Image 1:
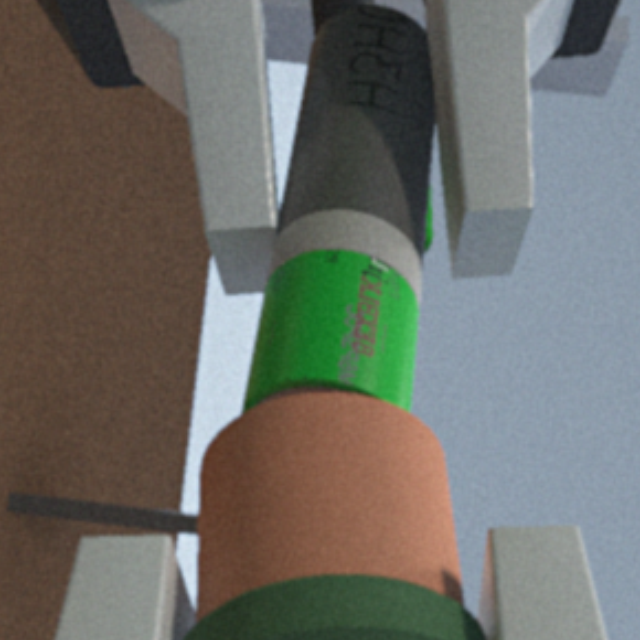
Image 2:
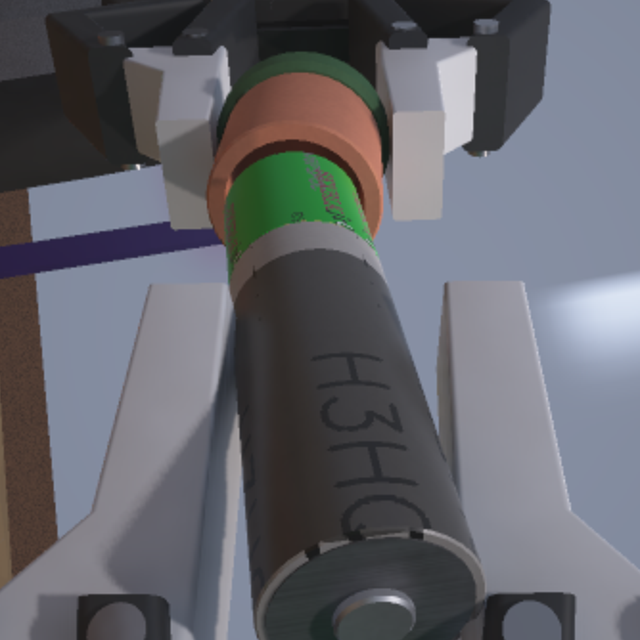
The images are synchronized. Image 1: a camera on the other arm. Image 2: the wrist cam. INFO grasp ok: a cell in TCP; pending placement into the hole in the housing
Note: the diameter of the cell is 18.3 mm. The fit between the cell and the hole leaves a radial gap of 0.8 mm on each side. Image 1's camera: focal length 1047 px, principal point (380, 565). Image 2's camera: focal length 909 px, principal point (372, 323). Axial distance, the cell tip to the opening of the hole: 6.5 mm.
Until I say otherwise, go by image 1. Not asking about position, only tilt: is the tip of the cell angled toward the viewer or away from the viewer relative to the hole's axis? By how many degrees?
2° away

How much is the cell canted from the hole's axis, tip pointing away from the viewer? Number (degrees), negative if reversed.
2

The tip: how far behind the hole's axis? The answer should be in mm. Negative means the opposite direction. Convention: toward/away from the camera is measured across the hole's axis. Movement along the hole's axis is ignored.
2.1

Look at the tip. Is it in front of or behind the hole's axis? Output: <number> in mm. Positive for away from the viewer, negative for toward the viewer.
2.1

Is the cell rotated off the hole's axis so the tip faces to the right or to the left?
left

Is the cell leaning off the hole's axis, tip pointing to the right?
no
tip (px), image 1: (323, 437)
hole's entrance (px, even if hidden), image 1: (323, 473)
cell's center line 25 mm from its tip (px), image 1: (346, 271)
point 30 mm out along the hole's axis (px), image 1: (312, 273)
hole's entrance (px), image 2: (294, 205)
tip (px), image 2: (292, 213)
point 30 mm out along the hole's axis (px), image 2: (278, 321)
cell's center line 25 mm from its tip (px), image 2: (313, 318)
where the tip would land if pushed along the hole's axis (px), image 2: (295, 192)
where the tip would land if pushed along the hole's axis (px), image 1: (326, 485)

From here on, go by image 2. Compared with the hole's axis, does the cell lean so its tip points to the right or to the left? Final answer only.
left

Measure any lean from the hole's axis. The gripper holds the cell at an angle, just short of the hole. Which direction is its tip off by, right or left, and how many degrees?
Left, 9 degrees
